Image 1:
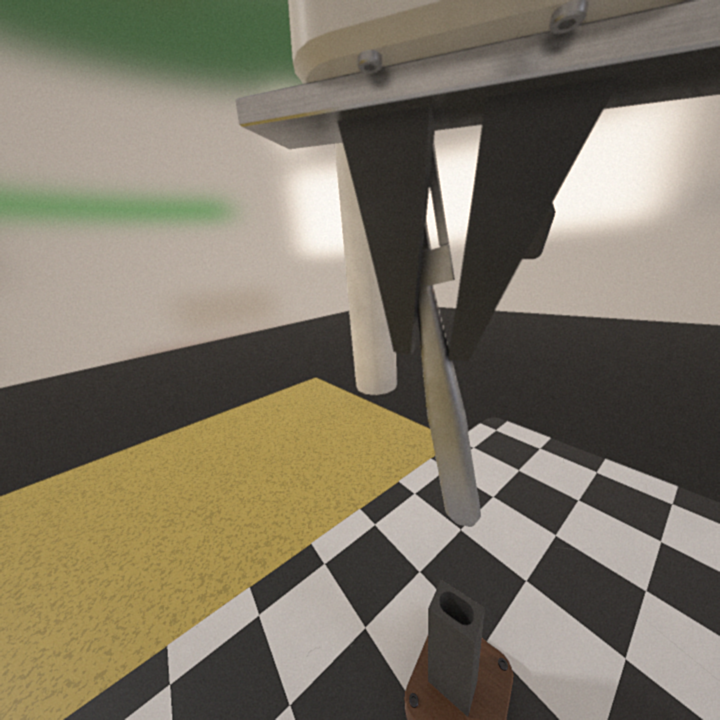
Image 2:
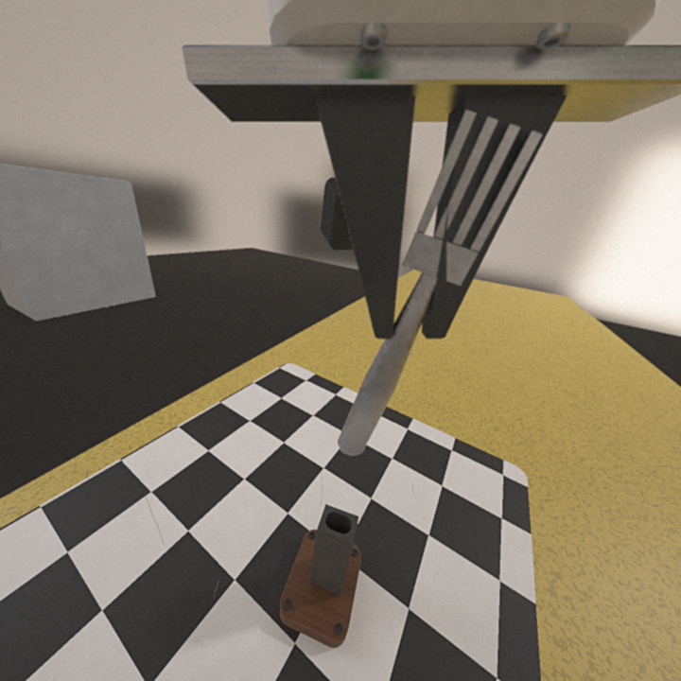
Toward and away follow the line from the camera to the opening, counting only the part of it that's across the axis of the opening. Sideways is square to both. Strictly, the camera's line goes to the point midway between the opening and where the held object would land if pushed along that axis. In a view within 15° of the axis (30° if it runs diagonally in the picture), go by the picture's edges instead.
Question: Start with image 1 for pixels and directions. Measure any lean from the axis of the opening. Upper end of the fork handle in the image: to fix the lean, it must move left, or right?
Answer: right

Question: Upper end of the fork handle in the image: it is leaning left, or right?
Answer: left

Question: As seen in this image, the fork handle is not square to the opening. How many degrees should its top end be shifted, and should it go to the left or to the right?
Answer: 10 degrees, to the right

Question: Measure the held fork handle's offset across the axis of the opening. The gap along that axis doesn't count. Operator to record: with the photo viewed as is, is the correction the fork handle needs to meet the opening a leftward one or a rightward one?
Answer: Leftward

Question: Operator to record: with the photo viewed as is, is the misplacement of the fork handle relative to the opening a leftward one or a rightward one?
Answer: Rightward

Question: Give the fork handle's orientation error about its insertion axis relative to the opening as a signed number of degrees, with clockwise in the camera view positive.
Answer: -6°

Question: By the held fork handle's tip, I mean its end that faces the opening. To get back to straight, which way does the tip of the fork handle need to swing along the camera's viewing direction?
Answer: Away from the camera

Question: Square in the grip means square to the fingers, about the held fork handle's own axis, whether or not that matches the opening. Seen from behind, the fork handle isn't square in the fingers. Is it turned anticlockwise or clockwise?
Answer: clockwise

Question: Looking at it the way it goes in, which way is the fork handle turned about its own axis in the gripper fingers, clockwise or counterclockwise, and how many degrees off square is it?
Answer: 11° clockwise

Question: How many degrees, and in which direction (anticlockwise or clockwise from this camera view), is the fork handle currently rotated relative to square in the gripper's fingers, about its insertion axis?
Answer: 11°, clockwise

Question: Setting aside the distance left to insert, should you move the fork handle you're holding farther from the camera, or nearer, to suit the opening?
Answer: Farther
